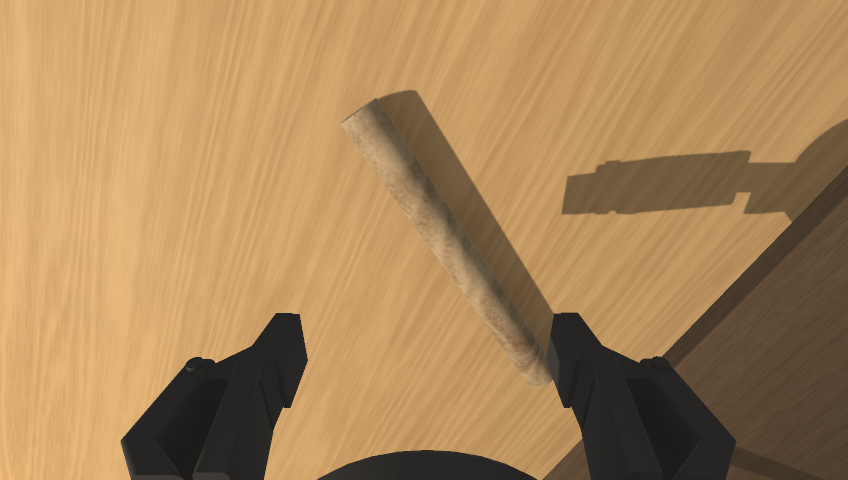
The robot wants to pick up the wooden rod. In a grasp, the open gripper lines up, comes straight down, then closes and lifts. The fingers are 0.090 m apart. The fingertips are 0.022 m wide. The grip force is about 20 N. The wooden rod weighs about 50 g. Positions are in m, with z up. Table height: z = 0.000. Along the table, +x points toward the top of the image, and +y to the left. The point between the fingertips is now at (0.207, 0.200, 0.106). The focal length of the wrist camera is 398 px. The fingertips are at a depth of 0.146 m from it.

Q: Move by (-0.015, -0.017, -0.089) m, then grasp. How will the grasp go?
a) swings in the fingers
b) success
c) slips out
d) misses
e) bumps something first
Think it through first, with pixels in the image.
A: Open fingertips: (378, 255) and (532, 255)
Their height above the table: 0.017 m
Way in: clear.
The fingers overlap it by 0.006 m from their tips.
They meet a corner or a slope.
That's too steep for friction to hold.
Answer: c
